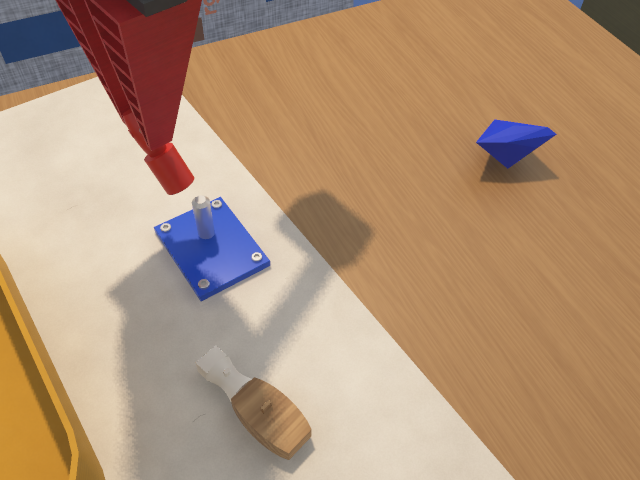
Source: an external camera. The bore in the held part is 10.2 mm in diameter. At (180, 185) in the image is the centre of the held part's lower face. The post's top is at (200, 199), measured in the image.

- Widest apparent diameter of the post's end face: 11 px
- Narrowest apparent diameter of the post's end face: 8 px
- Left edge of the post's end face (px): (194, 200)
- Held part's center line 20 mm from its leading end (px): (160, 154)
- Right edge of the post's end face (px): (205, 198)
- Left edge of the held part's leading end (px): (166, 193)
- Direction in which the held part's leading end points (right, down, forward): [0.41, 0.75, 0.52]
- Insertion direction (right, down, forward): [-0.03, 0.62, 0.79]
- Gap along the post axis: 7.6 mm
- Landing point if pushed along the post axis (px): (182, 195)
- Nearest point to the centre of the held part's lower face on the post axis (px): (198, 190)
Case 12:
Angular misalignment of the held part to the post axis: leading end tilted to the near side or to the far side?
Near side
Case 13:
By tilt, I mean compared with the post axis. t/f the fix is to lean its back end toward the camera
true
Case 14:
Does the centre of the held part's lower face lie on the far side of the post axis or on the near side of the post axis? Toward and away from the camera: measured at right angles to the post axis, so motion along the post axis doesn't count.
Far side
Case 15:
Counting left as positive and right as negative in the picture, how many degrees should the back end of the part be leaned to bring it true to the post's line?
-20°
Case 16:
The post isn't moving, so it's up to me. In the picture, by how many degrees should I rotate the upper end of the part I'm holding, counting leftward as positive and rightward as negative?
-20°
